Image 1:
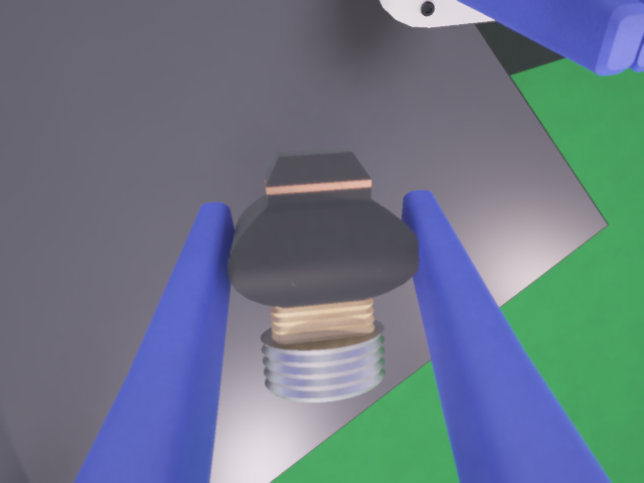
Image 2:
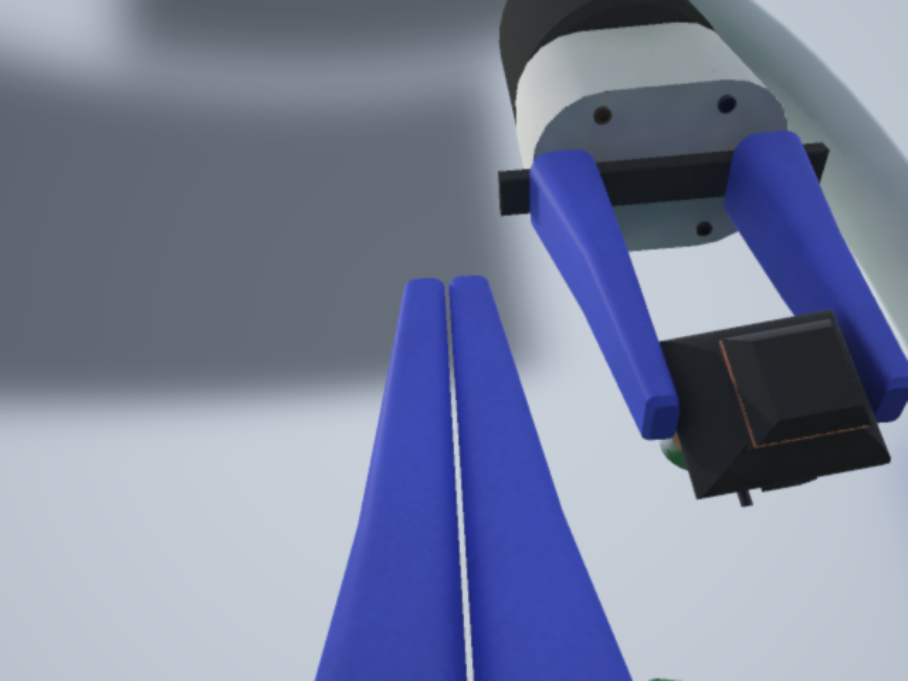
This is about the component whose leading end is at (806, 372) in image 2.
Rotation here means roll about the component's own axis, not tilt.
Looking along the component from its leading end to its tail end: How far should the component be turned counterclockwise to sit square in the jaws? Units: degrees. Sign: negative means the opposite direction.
-6

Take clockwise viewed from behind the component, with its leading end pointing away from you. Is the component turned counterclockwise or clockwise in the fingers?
Clockwise

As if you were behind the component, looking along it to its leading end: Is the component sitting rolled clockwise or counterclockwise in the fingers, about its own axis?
Clockwise
